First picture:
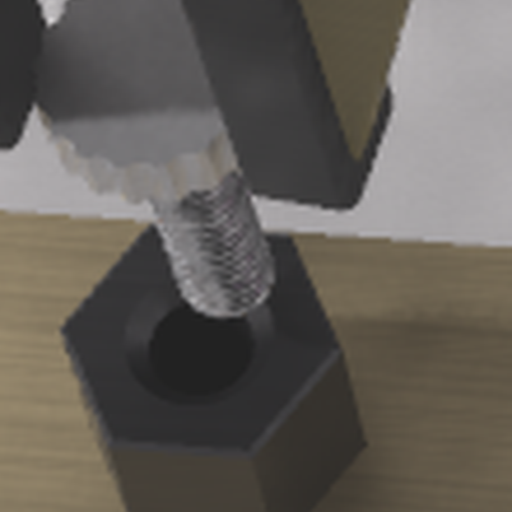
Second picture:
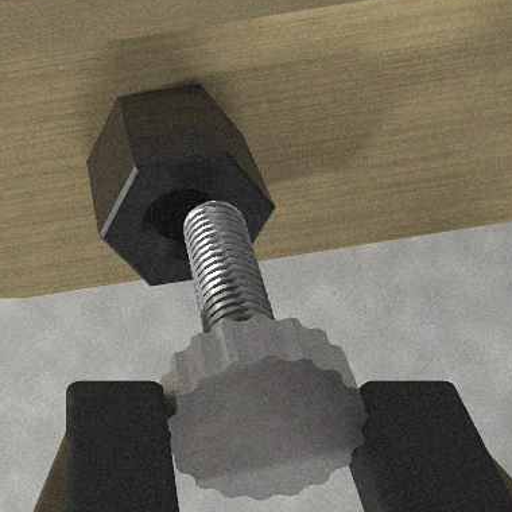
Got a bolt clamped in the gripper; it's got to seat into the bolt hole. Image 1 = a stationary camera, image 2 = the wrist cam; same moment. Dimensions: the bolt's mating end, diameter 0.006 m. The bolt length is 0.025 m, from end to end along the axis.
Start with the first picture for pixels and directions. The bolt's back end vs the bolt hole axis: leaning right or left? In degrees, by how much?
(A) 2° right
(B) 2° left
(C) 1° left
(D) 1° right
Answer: B
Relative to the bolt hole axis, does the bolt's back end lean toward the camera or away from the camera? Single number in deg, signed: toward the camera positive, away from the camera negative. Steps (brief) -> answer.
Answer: If it were straight, the bolt would be seen about 28° from end-on
It's seen about 32° from end-on
Its back end leans 32 - 28 = 4° away from the camera, so its tip points toward the camera
Answer: -4
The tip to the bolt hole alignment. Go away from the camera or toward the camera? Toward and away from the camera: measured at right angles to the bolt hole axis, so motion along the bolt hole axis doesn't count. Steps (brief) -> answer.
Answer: The first picture: tip at (228, 278), bolt hole at (198, 337)
The second picture: tip at (213, 224), bolt hole at (187, 223)
Let g be the gap along the axis, d the offset away from the first picture's camera, and s the offset to the right in the first picture
s ≈ 2.8 mm
In the first picture it looks 3.0 mm out along the axis: 0.46 g + 0.89 d - 0.01 s = 3.0
In the second picture it looks 0.8 mm out along the axis: 0.63 g - 0.75 d - 0.19 s = 0.8
Solving: g = 3.8 mm, d = 1.4 mm
Answer: toward
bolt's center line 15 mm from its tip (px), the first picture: (183, 153)
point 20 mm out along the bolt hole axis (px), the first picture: (154, 189)
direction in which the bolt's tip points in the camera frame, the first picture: [0.27, 0.42, 0.87]
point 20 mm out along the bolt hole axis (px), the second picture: (233, 374)
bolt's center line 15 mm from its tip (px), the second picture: (240, 332)
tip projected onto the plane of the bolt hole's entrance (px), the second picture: (205, 201)
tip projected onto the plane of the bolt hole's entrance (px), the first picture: (235, 305)
